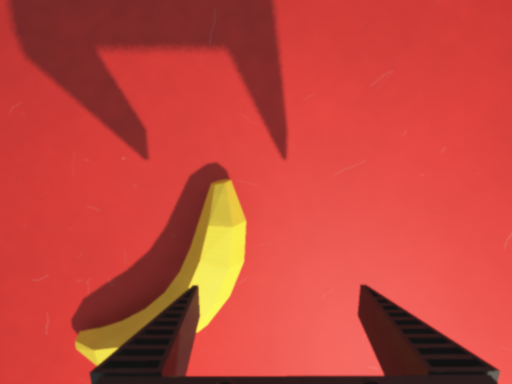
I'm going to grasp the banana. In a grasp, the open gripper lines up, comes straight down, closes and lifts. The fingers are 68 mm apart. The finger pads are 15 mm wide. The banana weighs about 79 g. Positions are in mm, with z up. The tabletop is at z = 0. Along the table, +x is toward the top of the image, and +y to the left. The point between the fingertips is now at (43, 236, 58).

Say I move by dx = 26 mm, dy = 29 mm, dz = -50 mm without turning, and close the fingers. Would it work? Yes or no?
Yes

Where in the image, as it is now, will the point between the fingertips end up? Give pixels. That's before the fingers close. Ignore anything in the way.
(223, 207)
